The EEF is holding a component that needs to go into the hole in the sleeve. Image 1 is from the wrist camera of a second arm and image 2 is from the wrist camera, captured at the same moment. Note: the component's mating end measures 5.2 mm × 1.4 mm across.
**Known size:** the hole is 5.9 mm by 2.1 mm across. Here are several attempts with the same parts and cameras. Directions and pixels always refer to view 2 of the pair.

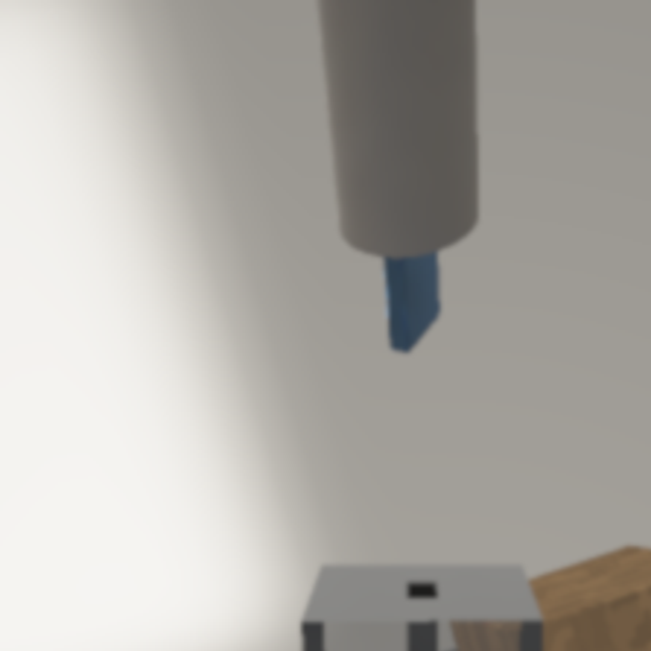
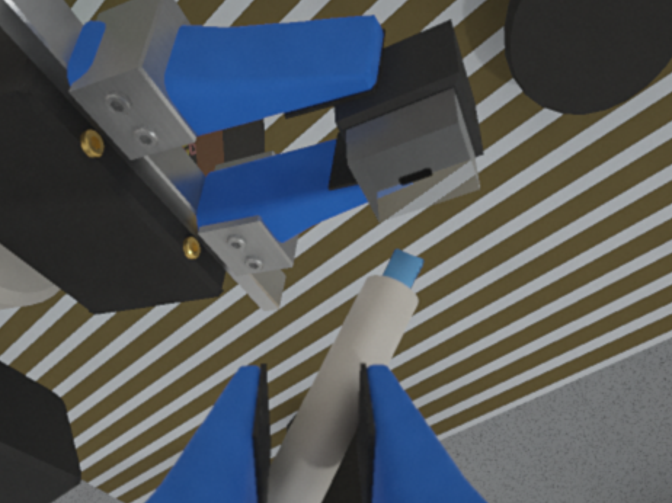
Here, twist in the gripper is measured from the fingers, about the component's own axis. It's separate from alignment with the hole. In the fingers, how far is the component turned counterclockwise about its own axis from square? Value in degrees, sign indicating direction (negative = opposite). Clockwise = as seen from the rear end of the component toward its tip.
2
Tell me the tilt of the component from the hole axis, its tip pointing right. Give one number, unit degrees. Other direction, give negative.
28
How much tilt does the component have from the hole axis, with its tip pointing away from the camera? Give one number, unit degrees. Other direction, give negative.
-5
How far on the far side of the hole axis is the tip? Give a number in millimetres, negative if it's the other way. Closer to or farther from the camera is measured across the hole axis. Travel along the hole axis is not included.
0.3
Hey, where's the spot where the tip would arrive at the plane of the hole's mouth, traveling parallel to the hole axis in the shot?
(402, 180)

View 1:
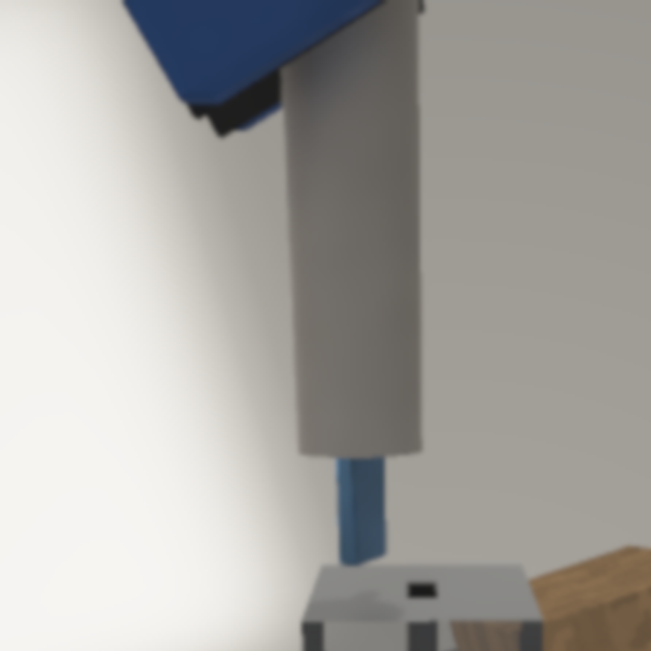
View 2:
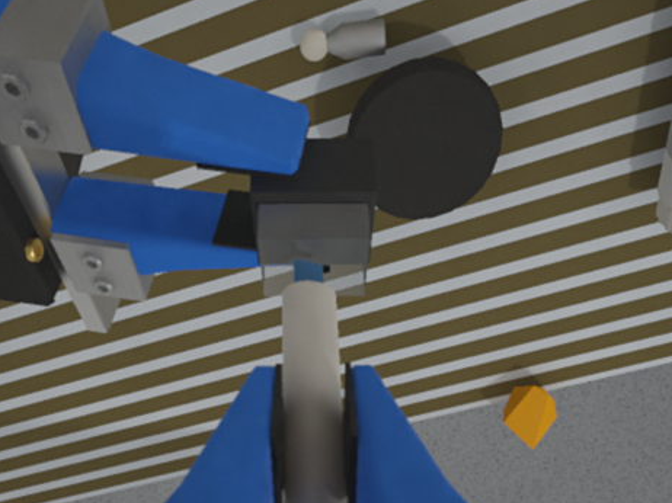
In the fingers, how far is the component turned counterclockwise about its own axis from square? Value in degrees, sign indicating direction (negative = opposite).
-23
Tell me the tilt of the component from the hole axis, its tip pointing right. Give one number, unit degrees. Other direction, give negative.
-1
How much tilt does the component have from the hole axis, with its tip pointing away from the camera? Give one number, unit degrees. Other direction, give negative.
0
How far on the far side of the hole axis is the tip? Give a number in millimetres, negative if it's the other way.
-4.0
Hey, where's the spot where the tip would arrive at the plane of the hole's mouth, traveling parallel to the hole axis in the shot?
(307, 253)

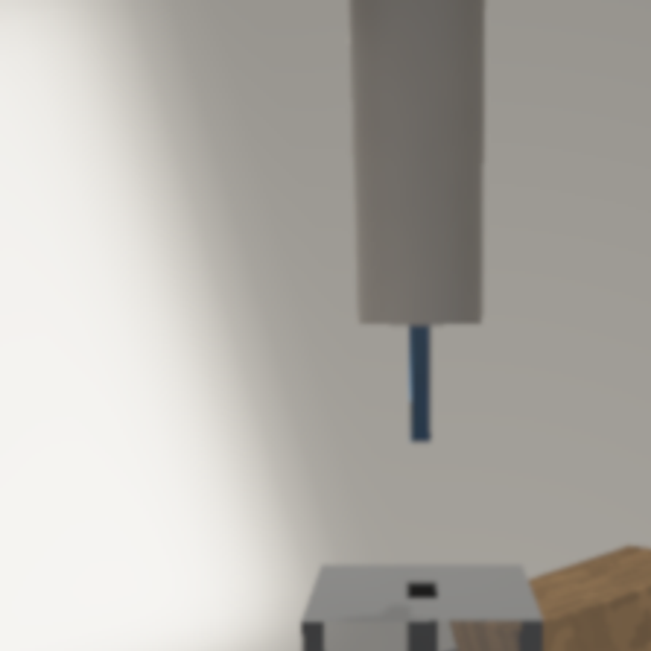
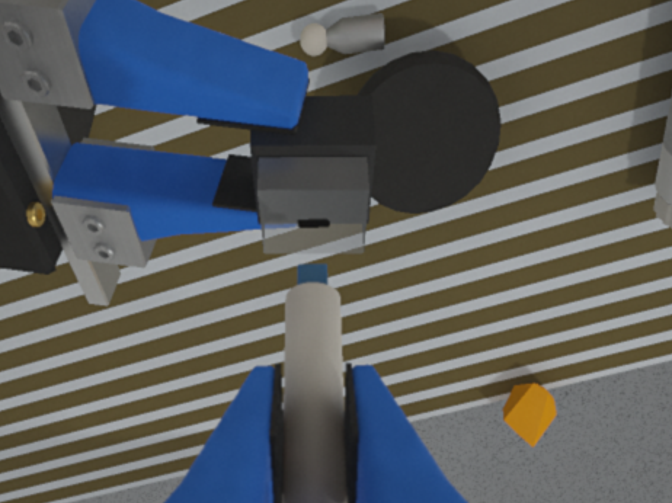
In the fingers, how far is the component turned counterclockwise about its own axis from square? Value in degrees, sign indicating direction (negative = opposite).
0
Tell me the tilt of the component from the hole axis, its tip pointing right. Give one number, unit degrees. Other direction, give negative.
0
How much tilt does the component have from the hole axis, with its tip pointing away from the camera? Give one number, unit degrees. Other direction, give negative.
0
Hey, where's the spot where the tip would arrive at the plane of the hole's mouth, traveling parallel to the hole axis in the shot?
(312, 223)

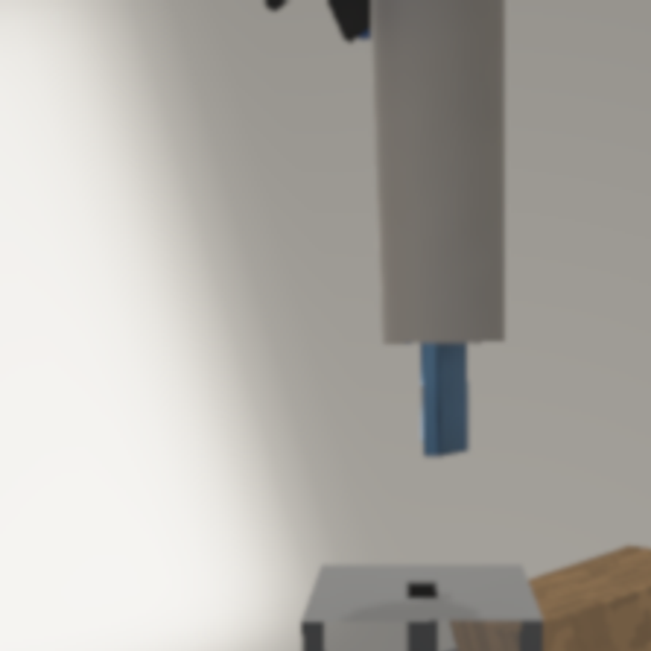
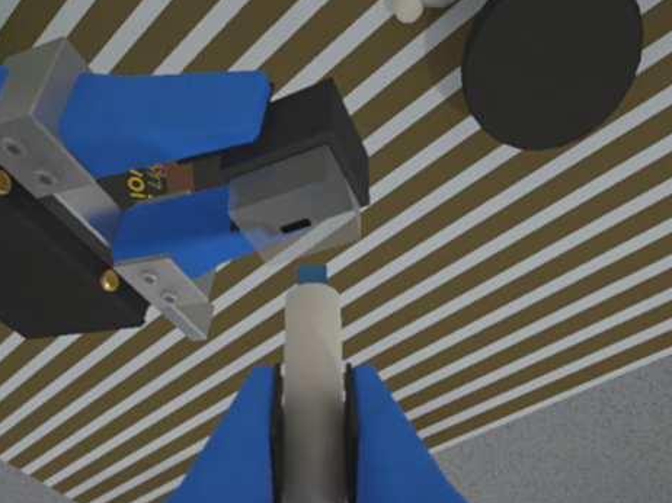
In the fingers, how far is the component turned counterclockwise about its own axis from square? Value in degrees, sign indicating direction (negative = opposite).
0
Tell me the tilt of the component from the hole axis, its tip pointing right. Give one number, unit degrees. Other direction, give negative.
-1
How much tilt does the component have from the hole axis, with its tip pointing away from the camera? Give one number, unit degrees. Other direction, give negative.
2
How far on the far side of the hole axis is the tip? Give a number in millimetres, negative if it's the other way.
0.4
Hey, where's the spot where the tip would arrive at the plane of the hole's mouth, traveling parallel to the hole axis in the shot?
(313, 228)
